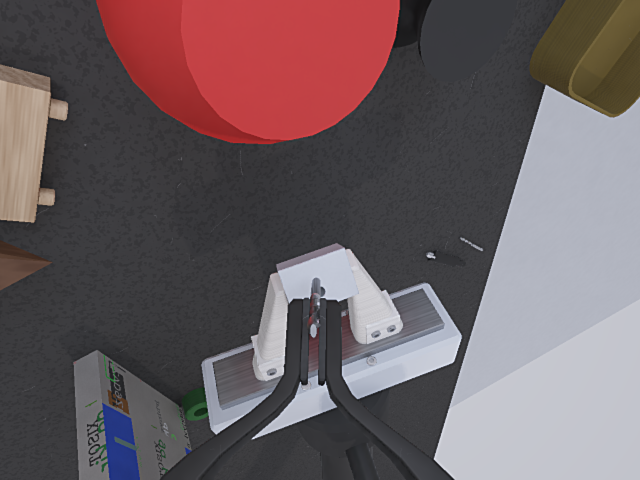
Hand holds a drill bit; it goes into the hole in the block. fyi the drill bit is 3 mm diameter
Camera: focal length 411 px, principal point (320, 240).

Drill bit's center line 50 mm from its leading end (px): (313, 328)

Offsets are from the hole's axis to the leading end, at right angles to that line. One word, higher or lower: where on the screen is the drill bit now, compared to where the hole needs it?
higher
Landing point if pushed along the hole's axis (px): (312, 275)

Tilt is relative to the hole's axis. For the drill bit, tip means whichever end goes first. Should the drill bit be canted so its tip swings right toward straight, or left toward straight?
Left
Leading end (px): (316, 281)
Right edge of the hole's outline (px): (325, 291)
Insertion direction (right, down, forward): [-0.14, -0.10, 0.99]
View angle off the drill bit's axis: 12°
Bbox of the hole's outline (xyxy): [314, 286, 325, 297]
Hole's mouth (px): (319, 292)

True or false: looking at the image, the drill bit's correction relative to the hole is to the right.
True
